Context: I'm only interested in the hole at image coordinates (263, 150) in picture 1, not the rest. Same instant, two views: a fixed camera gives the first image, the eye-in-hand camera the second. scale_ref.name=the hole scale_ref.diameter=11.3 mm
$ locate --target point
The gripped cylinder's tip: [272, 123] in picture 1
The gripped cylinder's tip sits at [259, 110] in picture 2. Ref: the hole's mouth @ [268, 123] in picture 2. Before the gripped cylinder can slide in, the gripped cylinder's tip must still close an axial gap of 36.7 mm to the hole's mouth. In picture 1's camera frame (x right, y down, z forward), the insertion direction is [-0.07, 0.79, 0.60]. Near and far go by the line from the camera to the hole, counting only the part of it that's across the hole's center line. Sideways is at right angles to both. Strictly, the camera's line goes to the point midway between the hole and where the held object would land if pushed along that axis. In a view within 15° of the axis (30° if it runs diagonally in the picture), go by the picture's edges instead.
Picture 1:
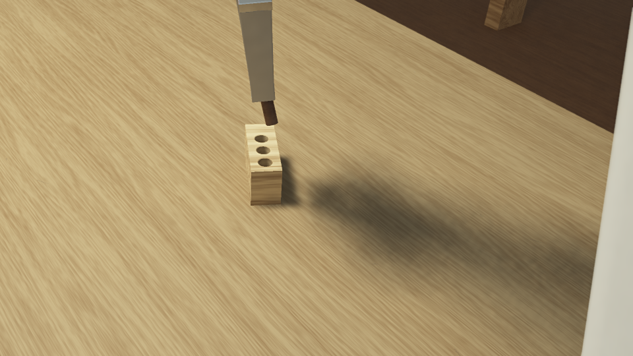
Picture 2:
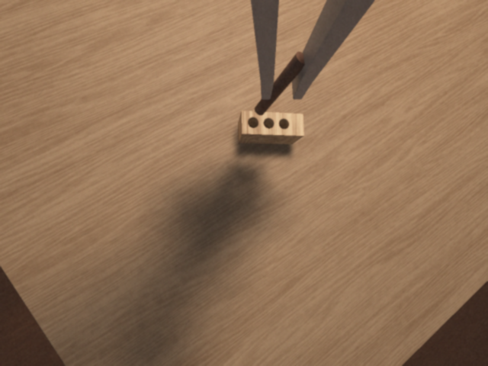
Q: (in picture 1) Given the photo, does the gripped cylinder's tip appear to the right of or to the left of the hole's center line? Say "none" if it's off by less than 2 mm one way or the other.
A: right

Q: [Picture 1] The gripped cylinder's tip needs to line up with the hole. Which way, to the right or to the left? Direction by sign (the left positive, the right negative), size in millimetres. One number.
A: 6.0

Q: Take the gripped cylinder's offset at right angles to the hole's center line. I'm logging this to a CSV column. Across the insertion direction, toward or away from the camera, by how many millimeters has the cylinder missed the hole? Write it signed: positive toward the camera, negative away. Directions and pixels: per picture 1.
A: 17.9

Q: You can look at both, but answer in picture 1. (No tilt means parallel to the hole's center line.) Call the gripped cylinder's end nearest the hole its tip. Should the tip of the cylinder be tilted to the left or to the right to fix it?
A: The tip should be tilted to the left.

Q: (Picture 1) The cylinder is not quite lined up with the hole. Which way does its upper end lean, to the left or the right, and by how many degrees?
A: To the left, 14°

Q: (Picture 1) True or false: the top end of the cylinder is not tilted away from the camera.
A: False

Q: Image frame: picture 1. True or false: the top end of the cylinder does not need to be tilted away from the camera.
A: True
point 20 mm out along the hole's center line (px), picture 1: [264, 129]
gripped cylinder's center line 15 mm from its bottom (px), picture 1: [267, 104]
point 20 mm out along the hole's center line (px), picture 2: [274, 115]
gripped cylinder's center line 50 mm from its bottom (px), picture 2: [296, 64]
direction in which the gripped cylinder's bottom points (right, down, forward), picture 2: [-0.45, 0.29, 0.85]
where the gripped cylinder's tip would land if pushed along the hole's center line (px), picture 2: [251, 126]
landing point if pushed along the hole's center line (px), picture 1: [270, 163]
